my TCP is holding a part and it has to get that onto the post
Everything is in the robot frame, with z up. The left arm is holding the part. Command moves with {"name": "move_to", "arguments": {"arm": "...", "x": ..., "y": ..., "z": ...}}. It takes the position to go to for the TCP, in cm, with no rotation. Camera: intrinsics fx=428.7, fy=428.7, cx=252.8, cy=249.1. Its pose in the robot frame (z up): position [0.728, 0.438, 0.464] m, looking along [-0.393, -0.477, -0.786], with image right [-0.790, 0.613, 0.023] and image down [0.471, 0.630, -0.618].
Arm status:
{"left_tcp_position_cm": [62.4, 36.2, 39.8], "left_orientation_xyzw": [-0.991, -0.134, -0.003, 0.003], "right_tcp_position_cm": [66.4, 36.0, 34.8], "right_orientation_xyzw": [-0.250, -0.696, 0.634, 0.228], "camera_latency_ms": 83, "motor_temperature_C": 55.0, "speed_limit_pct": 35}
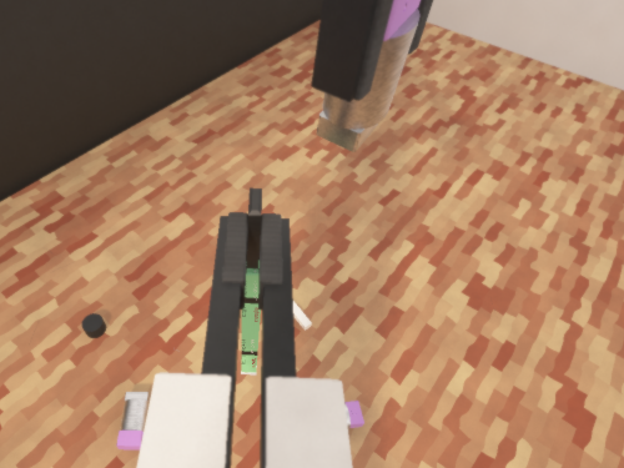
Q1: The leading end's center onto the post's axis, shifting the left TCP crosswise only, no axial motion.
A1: {"name": "move_to", "arguments": {"arm": "left", "x": 66.5, "y": 36.1, "z": 39.8}}
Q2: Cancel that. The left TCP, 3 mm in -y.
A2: {"name": "move_to", "arguments": {"arm": "left", "x": 62.4, "y": 35.9, "z": 39.8}}
